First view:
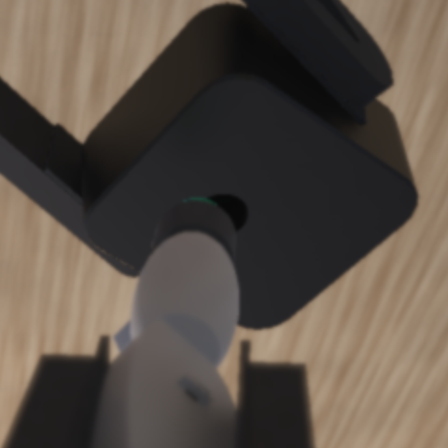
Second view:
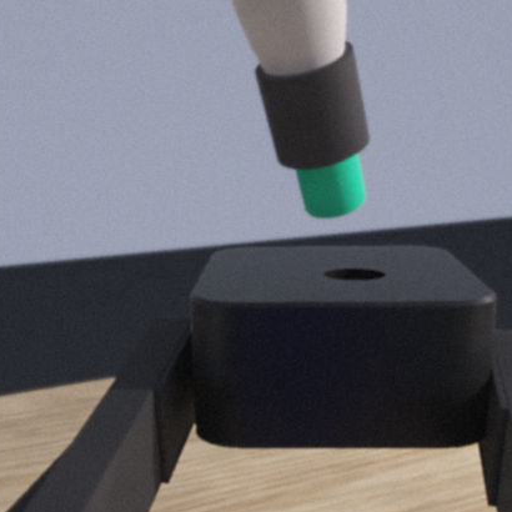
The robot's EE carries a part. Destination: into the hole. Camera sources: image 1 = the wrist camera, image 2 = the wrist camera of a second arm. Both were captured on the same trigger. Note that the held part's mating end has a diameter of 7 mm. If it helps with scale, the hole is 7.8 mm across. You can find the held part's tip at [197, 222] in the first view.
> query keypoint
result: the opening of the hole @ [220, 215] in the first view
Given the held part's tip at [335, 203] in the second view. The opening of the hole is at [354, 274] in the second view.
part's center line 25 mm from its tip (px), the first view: [187, 290]
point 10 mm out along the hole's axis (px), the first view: [226, 264]
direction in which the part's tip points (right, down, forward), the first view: [0.14, -0.46, 0.87]
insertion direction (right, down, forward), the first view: [0.00, -0.77, 0.63]
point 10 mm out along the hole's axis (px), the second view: [356, 193]
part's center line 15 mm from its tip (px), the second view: [306, 74]
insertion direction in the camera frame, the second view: [0.01, 0.96, 0.29]
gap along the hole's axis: 9.6 mm
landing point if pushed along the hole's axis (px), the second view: [334, 287]
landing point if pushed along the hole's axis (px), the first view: [192, 176]

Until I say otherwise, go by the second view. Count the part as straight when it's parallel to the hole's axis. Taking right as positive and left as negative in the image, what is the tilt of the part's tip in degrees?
12°

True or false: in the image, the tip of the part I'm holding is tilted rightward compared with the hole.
True

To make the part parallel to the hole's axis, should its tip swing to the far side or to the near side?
near side

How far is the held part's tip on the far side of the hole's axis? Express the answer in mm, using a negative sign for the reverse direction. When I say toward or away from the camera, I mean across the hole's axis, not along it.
-7.9

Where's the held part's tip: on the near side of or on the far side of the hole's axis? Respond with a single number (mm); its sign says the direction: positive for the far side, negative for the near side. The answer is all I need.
-7.9

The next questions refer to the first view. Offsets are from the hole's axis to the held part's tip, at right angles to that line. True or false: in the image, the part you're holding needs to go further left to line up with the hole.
False

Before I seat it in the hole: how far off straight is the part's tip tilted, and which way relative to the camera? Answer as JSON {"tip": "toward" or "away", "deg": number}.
{"tip": "away", "deg": 24}

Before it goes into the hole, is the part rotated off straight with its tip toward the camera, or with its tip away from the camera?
It's rotated with its tip away from the camera.
